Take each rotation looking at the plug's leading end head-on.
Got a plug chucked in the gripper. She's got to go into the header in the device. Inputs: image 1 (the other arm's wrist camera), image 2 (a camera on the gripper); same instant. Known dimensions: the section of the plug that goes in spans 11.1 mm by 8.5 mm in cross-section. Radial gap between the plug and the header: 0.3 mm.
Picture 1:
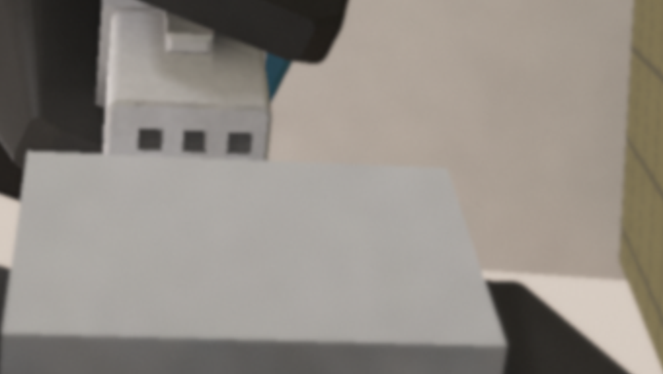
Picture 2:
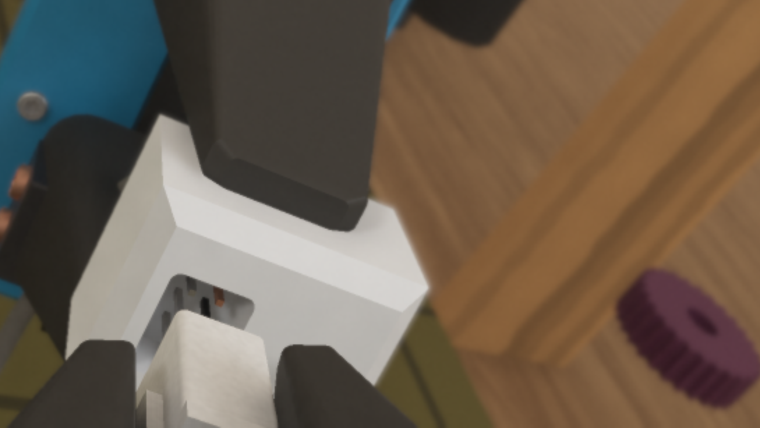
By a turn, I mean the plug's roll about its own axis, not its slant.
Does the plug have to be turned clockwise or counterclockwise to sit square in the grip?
Clockwise

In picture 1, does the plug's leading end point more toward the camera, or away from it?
Toward
